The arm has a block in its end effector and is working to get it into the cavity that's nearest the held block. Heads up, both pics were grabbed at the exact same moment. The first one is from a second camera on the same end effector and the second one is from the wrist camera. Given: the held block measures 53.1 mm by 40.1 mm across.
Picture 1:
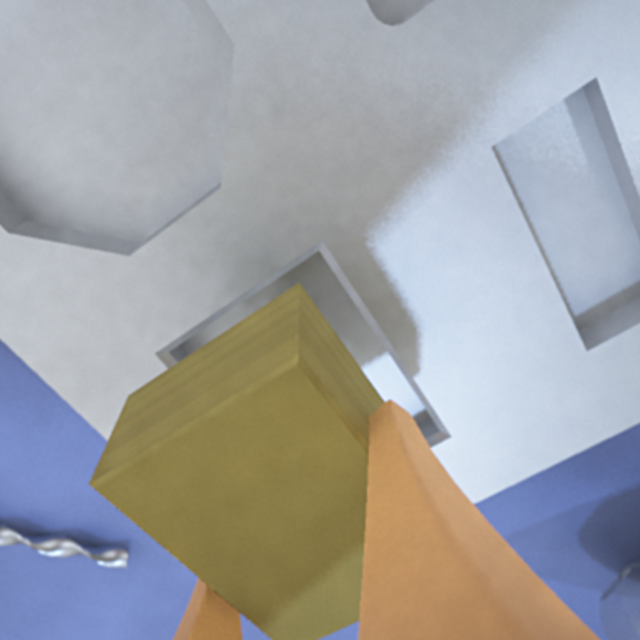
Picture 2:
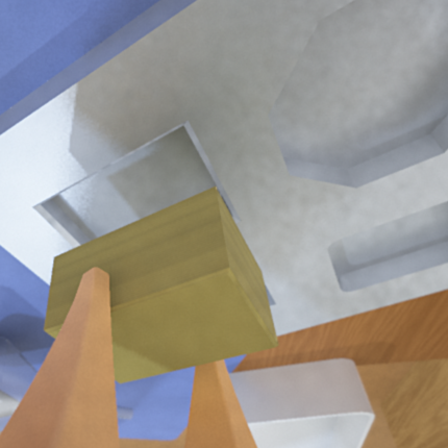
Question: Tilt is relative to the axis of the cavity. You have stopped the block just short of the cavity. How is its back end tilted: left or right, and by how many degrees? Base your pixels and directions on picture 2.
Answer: Left, 2°
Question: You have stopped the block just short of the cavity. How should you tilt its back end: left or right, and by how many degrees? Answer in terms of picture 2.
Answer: Right, 2°
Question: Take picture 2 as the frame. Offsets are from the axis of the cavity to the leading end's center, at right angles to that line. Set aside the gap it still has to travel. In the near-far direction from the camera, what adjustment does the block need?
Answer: Move it farther from the camera.
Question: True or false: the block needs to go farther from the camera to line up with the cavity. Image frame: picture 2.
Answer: True
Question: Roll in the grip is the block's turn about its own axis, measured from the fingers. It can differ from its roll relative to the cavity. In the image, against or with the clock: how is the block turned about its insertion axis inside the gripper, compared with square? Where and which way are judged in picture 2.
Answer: with the clock
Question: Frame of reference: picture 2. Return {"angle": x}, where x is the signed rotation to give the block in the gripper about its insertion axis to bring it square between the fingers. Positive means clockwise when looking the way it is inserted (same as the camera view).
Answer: {"angle": -15}
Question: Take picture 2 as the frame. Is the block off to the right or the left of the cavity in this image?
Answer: The right
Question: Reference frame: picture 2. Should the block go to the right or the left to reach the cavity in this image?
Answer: The left
